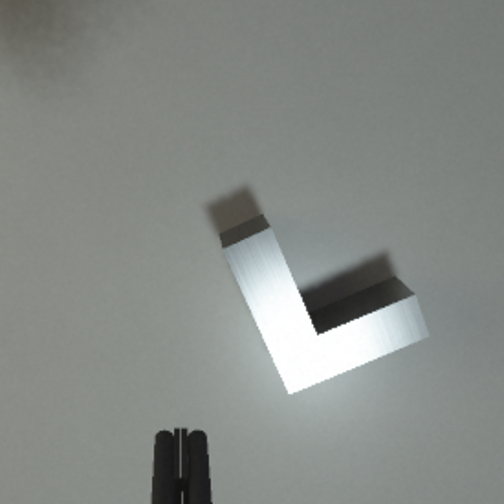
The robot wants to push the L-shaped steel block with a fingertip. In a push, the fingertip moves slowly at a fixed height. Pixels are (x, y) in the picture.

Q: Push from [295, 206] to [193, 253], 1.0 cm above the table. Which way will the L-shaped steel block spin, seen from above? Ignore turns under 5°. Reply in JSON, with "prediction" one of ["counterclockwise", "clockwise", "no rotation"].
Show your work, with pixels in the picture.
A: In the picture, it goes mostly left.
The center of mass is at [309, 312]. Projected to the push's height, it's at [307, 308].
The push's line passes above the center of mass.
Pushing left, above the center of mass, turns it counterclockwise.
Answer: {"prediction": "counterclockwise"}
